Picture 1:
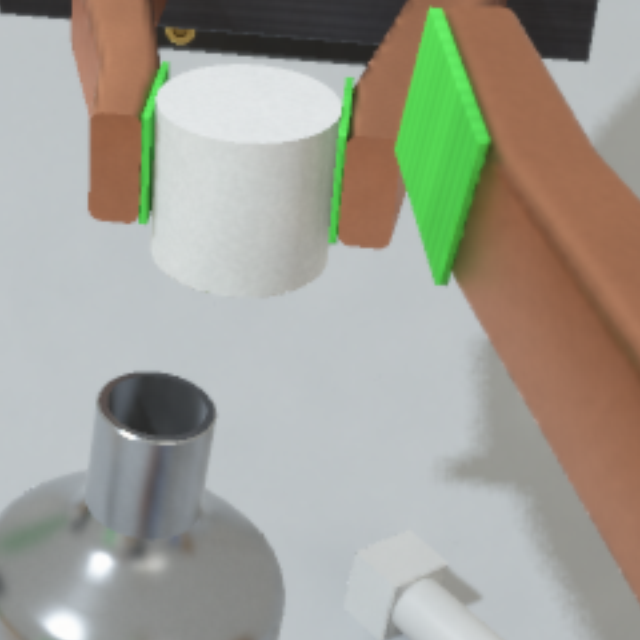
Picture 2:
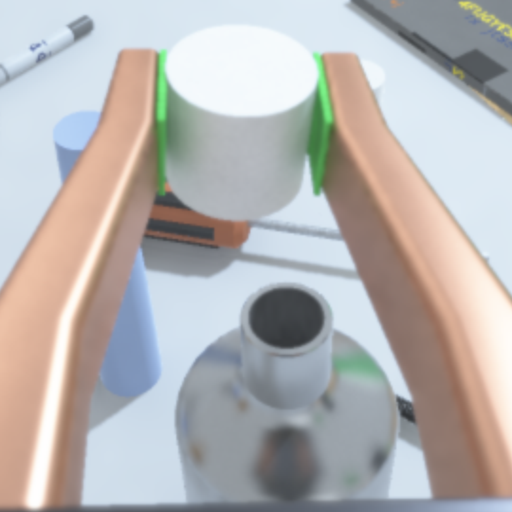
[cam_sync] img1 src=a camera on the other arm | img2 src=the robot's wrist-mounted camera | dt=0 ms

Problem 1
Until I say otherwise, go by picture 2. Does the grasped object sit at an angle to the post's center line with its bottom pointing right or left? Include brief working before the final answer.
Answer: Bottom at (234, 172)
20 mm back along its center line: (241, 71)
If it were straight, that would be at (229, 71)
The difference has a component of 12.1 px right
At about 6.94 px/mm, that's 12.1 / 6.94 = 1.7 mm
Its top leans asin(1.7 / 20) = 5° that way, so its bottom points left
=> left

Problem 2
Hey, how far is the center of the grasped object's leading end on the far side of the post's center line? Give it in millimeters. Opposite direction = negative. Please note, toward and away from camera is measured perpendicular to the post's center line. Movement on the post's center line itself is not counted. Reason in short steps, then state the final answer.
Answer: Picture 2: bottom at (234, 172), post at (286, 317)
Picture 1: bottom at (238, 252), post at (156, 405)
Let g be the gap along the axis, d the offset away from picture 2's camera, and s the offset to the right in picture 2
s ≈ -8.0 mm
In picture 2 it looks 22.6 mm out along the axis: 0.61 g + 0.79 d + 0.03 s = 22.6
In picture 1 it looks 20.1 mm out along the axis: 0.81 g - 0.58 d + 0.06 s = 20.1
Solving: g = 29.7 mm, d = 6.0 mm
=> 6.0
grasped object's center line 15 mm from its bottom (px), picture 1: (245, 144)
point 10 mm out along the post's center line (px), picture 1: (165, 344)
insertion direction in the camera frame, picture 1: [-0.09, 0.87, 0.49]
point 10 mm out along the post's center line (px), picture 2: (286, 280)
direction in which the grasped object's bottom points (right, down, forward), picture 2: [-0.06, 0.74, 0.66]
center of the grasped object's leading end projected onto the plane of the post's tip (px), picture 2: (241, 291)
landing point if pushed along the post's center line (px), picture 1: (207, 444)
